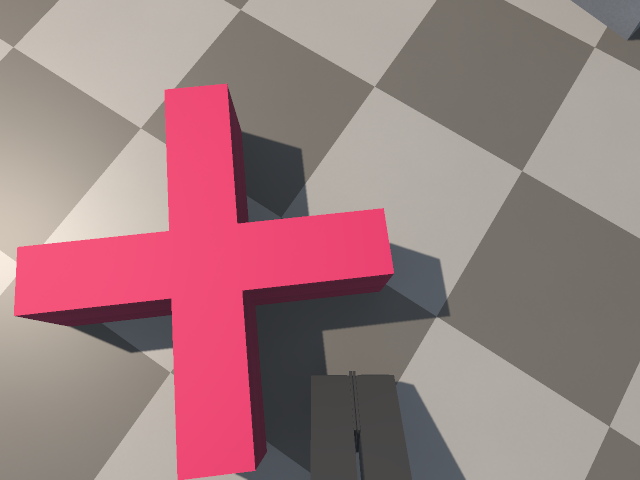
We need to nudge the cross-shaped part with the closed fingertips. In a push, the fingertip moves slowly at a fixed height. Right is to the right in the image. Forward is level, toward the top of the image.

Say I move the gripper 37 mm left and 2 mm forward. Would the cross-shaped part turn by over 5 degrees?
Yes

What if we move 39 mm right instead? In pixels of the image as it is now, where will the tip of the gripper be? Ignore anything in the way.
(491, 382)
